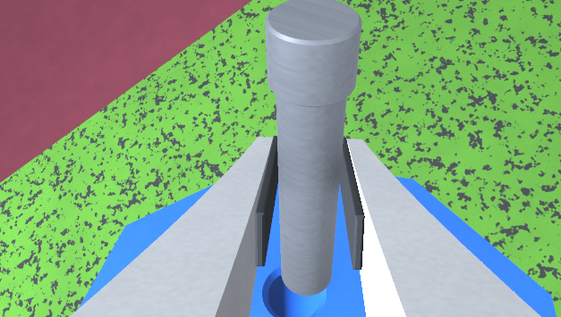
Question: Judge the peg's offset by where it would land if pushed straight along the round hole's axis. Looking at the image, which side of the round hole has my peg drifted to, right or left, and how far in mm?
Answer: Right, 2.9 mm
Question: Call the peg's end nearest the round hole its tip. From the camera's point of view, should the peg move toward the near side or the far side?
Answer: Toward the near side.
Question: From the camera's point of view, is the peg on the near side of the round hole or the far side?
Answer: The far side.
